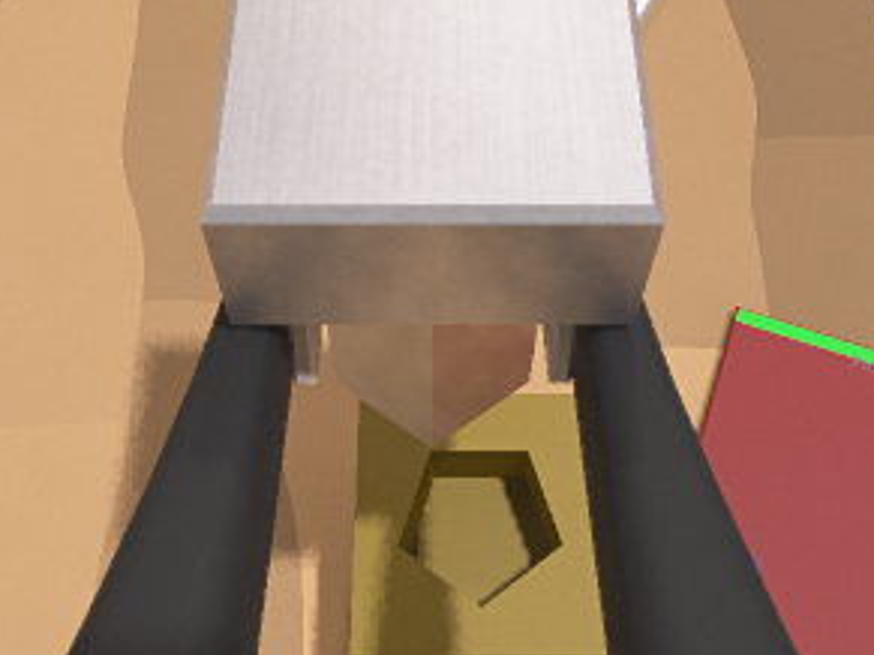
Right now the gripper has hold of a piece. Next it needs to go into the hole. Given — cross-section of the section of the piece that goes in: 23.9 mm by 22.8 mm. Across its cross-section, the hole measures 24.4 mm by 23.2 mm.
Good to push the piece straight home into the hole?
Not yet. Swing the piece's top 3° left and 5° to the near side, pivoting on its lower end. Move the piece 0.40 cm right and 1.22 cm to the near side. Then slide it straight in.
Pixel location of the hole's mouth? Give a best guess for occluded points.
[479, 518]
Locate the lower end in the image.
[432, 353]
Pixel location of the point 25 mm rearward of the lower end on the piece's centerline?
[432, 248]
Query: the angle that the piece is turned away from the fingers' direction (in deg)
74
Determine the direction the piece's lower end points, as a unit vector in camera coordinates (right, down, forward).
[0.00, 0.54, 0.84]
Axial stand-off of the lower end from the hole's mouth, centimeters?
Hard to tell from nearly end-on: about 3.30 to 5.20 cm. A look from the side would settle it.
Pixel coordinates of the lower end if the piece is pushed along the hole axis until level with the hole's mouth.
[445, 442]
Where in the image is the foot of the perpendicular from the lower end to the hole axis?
[475, 444]
